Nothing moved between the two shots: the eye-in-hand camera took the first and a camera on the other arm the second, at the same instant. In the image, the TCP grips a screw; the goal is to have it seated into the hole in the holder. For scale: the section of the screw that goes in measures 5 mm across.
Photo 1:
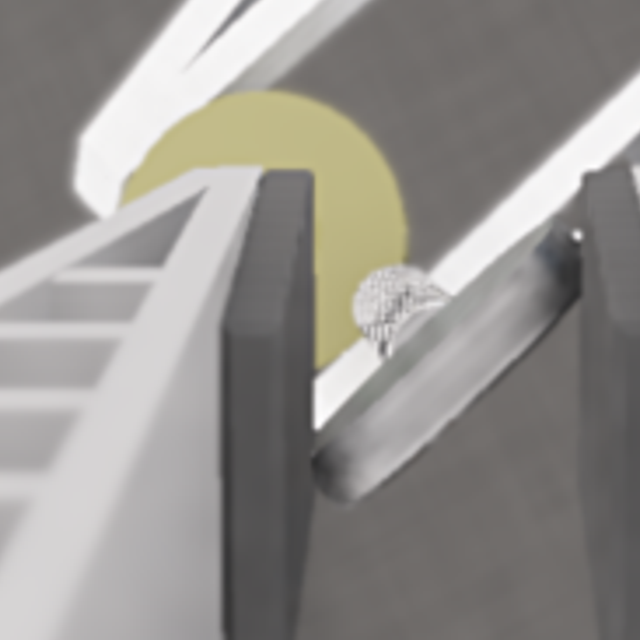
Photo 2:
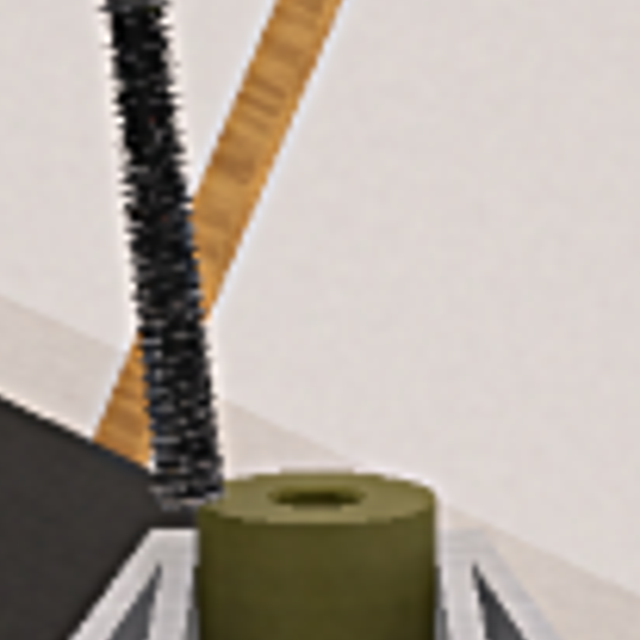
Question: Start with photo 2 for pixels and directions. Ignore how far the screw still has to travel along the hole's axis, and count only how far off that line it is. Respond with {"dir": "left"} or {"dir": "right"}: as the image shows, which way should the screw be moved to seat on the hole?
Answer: {"dir": "right"}
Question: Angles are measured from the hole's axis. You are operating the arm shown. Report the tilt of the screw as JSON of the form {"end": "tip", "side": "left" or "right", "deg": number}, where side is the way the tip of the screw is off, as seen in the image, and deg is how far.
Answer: {"end": "tip", "side": "right", "deg": 5.9}
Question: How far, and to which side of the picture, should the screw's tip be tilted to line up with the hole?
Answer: 5.9° to the left
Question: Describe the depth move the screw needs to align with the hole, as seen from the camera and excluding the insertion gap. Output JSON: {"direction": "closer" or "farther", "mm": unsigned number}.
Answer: {"direction": "farther", "mm": 2.6}
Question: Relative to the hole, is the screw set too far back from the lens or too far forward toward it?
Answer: Too far forward toward the lens, 2.6 mm.
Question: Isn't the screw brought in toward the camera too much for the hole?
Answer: Yes
